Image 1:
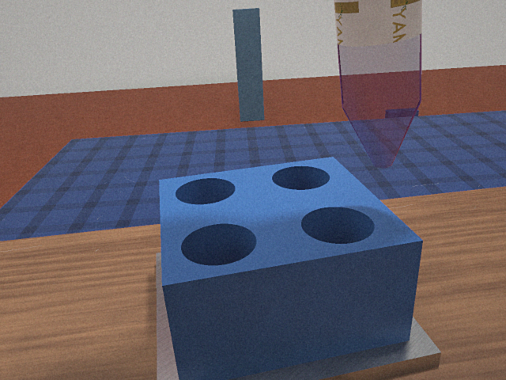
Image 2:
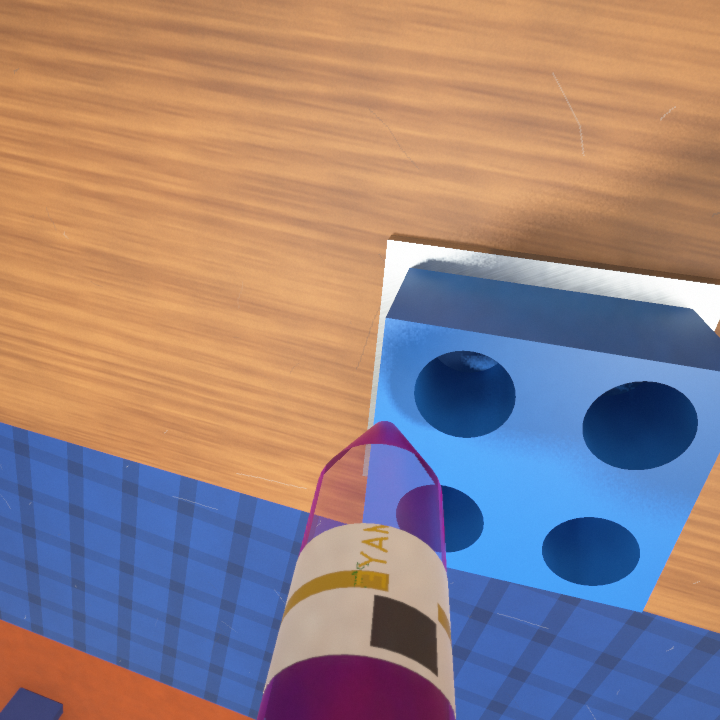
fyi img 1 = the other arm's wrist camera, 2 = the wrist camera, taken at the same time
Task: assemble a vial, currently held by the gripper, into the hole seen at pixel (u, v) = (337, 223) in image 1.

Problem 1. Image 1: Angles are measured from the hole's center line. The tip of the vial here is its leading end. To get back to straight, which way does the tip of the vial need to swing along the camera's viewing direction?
Toward the camera
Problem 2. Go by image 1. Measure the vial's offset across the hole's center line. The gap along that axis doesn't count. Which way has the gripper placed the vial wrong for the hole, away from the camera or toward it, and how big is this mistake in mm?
Away from the camera, 10.8 mm.
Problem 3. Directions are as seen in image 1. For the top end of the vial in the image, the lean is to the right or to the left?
left
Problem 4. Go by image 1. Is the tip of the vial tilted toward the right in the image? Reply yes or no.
yes
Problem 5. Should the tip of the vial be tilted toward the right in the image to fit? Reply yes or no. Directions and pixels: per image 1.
no
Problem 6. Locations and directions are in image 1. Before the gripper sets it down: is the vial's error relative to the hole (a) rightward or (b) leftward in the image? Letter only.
a
